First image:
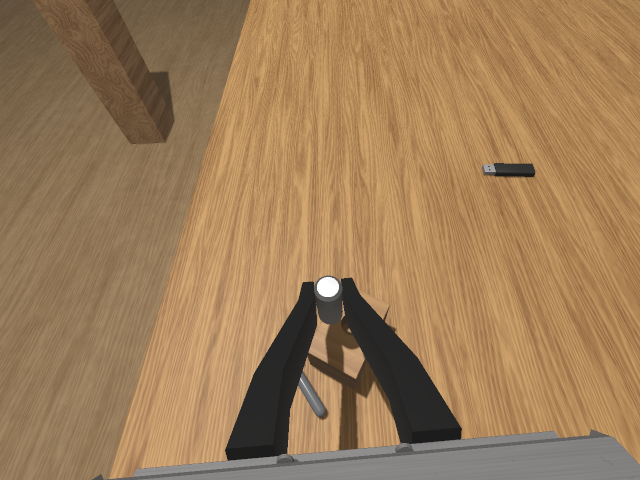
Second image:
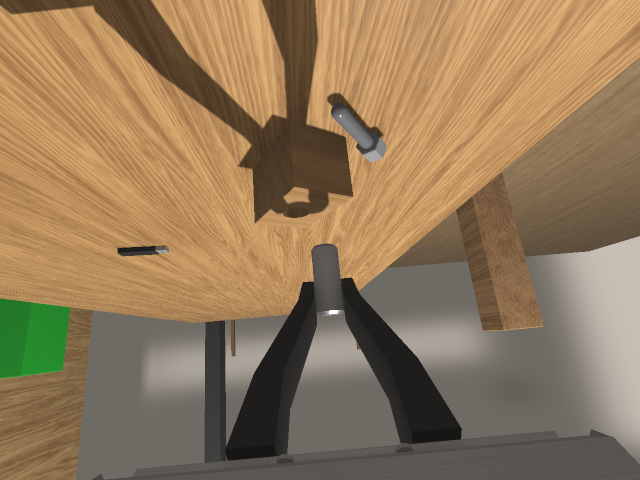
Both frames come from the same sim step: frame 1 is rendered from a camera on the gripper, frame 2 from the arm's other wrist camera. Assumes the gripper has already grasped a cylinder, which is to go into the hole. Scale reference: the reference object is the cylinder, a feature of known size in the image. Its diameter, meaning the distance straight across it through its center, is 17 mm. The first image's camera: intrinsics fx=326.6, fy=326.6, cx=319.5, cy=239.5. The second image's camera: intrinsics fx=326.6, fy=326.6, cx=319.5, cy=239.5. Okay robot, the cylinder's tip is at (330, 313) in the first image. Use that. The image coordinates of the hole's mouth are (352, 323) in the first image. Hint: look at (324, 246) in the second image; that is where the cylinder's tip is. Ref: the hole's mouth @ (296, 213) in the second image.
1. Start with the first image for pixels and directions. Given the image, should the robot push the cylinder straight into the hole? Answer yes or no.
No. Move the cylinder 16.0 mm to the right and 1.3 mm away from the viewer. Then push it straight in.
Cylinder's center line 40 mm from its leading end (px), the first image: (328, 289)
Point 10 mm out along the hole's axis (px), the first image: (353, 319)
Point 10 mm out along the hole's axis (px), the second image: (297, 227)
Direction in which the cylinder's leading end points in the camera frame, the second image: [-0.09, -0.96, 0.28]
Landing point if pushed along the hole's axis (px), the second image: (320, 210)
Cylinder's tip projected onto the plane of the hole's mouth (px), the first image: (331, 325)

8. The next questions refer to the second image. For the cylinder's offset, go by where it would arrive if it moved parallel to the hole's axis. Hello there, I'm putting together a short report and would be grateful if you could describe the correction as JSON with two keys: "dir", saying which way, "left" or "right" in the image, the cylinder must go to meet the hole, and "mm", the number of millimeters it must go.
{"dir": "left", "mm": 16.1}

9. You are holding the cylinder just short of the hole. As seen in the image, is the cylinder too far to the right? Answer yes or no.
Yes
